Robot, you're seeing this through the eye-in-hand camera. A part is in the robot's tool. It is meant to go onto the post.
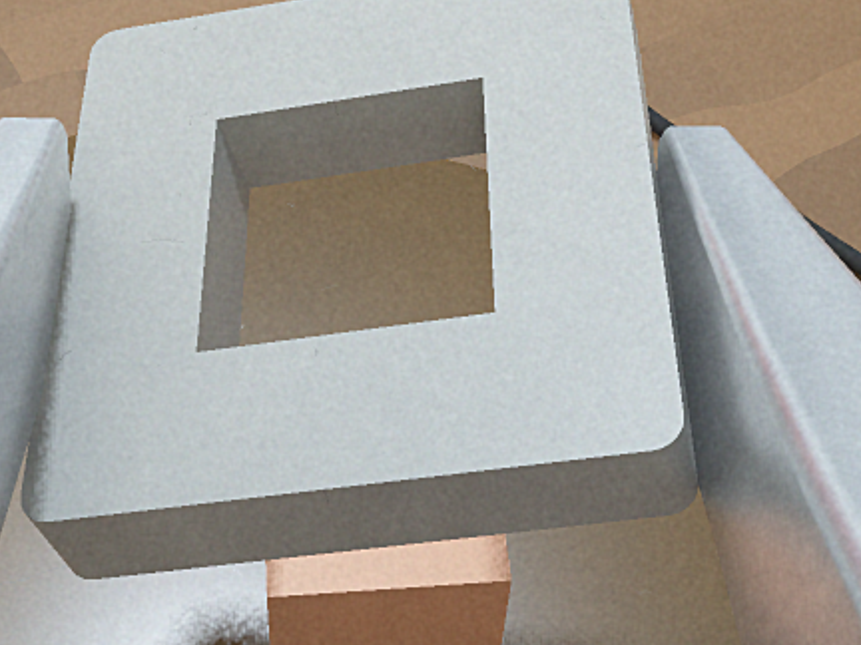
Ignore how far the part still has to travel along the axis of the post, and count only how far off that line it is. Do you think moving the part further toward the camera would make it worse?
No
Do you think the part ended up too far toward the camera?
No
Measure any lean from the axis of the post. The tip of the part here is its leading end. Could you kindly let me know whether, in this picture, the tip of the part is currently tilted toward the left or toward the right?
The tip is tilted toward the right.
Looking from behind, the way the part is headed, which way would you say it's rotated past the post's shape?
Clockwise.
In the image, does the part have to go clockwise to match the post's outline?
No.
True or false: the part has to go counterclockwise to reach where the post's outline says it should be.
True.
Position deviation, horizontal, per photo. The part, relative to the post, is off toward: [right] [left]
Left
